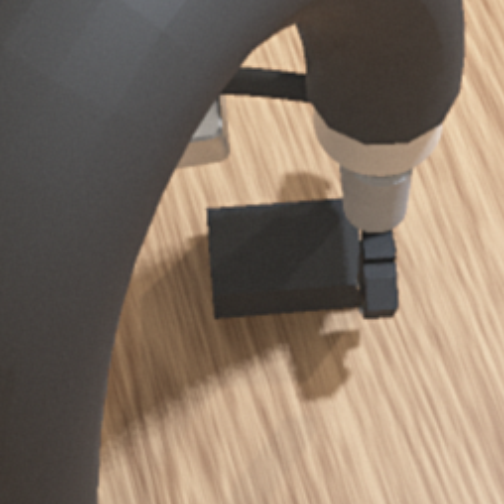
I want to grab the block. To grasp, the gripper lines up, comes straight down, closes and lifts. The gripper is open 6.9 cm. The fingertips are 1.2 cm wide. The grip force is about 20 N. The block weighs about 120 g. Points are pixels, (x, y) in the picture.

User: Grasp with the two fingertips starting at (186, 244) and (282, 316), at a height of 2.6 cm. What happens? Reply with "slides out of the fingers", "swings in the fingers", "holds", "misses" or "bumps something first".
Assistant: slides out of the fingers
